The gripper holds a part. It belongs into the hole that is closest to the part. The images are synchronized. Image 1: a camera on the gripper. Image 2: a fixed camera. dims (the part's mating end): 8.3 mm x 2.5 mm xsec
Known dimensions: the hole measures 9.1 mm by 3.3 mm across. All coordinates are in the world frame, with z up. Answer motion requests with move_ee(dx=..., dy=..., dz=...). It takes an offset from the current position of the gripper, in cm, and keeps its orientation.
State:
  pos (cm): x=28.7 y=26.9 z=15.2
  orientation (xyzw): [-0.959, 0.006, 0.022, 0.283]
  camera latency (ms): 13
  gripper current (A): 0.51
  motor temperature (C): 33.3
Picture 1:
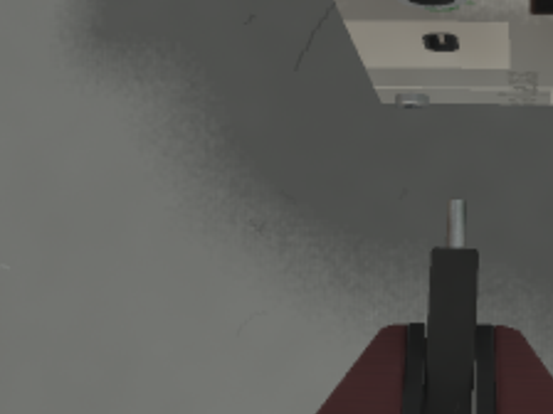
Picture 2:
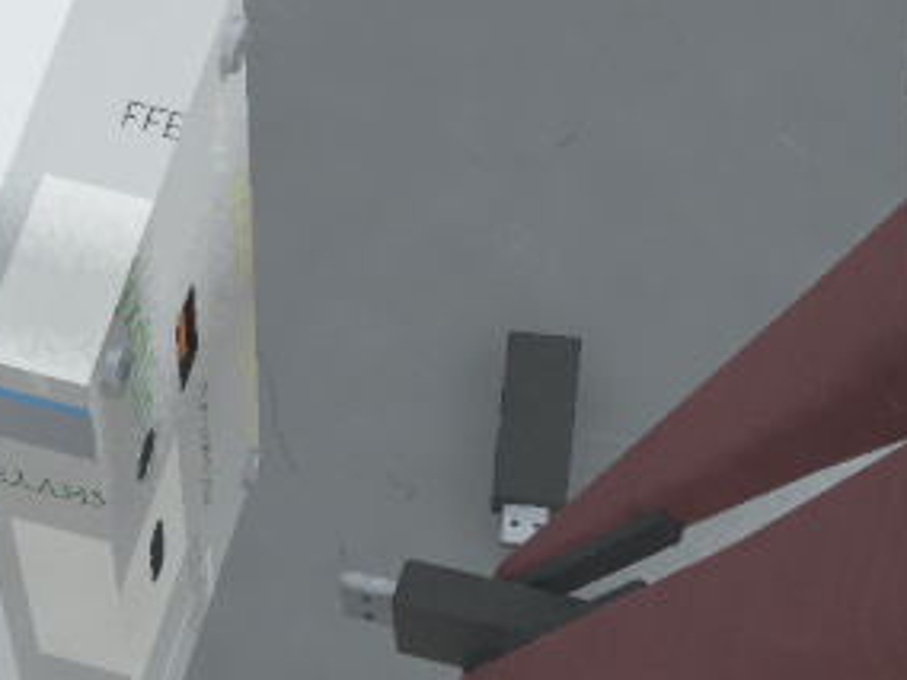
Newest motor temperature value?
33.3 C
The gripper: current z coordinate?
15.2 cm
